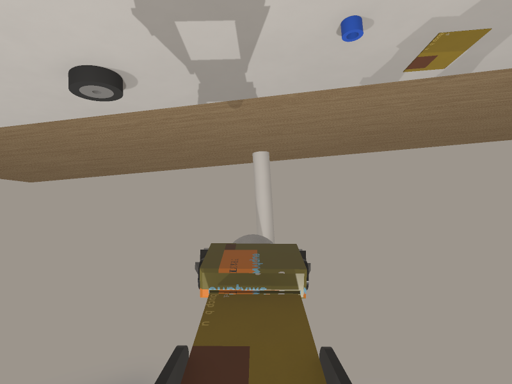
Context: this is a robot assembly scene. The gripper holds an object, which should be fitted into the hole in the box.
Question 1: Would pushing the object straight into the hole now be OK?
Yes. It's lined up and straight, so slide it straight in.
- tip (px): x=254, y=294
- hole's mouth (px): x=254, y=292
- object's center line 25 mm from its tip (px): x=254, y=318
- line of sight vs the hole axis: 27°
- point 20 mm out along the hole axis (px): x=254, y=310
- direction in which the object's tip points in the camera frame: [0.00, -0.15, 0.99]
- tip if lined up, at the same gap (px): x=254, y=294
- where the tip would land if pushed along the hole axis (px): x=254, y=292
